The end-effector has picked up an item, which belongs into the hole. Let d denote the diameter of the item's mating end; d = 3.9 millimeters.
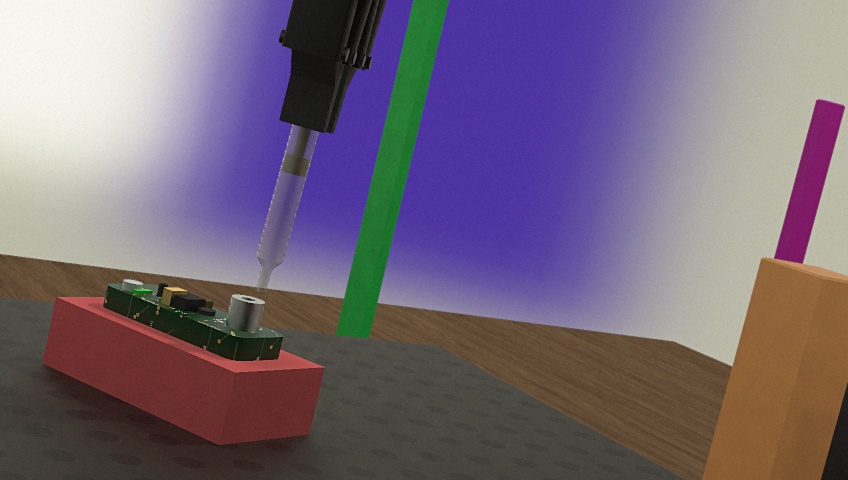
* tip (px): [260, 292]
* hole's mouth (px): [248, 299]
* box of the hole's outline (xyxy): [241, 297, 255, 301]
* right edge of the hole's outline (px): [255, 300]
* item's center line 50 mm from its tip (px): [298, 153]
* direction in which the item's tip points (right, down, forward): [-0.27, 0.96, 0.10]
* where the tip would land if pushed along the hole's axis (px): [258, 300]
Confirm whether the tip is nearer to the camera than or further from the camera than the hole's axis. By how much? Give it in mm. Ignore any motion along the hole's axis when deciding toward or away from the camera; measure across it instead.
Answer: further, 0.8 mm
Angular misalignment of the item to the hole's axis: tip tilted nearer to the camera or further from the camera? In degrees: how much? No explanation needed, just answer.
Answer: nearer, 1°
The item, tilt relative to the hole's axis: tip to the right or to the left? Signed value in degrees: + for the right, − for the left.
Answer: -3
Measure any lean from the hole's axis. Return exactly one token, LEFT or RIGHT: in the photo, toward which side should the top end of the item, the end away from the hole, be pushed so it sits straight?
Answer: LEFT
